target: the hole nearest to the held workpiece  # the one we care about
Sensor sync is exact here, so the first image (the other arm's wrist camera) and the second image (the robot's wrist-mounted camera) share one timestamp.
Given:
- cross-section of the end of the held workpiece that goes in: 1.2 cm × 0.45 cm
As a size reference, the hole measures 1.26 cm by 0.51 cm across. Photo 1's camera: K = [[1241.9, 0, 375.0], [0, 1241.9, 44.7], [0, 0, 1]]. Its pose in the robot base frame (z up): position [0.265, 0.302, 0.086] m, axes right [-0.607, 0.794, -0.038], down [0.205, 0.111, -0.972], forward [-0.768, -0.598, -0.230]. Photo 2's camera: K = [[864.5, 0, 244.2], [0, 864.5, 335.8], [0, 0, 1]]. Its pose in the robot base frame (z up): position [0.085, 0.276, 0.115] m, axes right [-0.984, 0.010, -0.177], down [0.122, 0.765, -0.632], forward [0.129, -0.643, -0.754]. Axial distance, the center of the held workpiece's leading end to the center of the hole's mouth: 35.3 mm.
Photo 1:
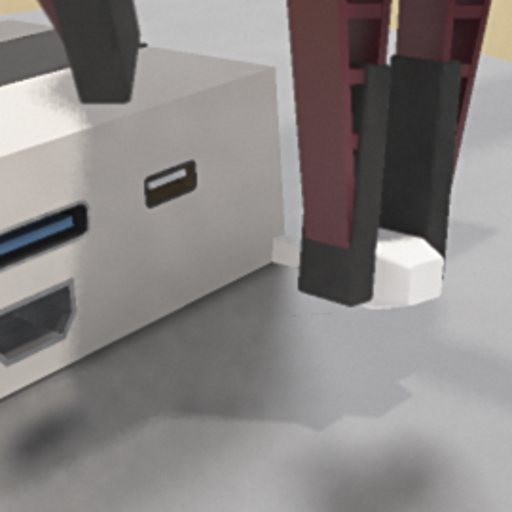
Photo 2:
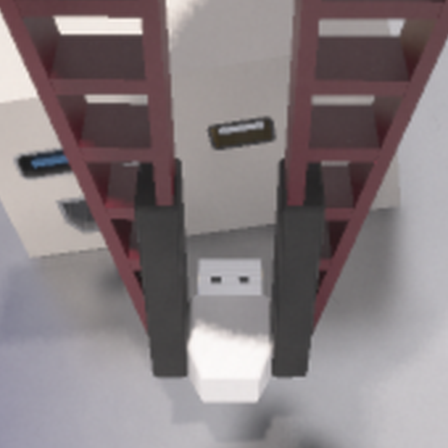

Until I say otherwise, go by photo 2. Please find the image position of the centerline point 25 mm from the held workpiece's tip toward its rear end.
[230, 368]

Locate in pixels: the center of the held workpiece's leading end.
[230, 266]

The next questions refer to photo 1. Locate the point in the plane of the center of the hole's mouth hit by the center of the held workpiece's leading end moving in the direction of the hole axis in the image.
[160, 208]

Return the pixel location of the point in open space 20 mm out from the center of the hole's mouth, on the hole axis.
[243, 202]

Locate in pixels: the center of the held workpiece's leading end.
[293, 244]

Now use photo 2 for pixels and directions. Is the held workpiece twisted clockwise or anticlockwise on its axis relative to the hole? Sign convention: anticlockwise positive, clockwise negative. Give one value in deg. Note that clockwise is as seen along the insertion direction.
-11

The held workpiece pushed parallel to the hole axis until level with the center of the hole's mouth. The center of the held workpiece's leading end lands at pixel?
[230, 151]

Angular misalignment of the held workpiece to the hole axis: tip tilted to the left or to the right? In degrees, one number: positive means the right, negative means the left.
0

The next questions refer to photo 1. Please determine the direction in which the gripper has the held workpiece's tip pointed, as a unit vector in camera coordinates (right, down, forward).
[-0.79, -0.11, 0.60]

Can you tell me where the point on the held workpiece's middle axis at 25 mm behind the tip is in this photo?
[403, 275]

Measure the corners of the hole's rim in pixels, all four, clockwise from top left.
[146, 180], [192, 162], [194, 186], [148, 205]

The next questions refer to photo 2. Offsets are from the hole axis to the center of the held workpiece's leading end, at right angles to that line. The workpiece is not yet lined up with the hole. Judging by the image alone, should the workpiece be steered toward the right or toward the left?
Toward the right

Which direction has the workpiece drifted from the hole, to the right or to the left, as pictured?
It has drifted to the left.

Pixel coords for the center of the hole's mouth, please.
[241, 133]

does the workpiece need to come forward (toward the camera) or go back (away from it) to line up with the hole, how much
forward, 4.7 mm

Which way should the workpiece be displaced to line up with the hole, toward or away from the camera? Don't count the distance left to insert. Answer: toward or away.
toward

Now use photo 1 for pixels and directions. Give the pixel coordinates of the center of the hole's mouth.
[171, 183]

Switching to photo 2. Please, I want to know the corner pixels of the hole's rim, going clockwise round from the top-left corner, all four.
[210, 128], [269, 119], [272, 138], [215, 147]

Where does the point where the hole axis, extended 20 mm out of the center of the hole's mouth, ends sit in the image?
[242, 195]
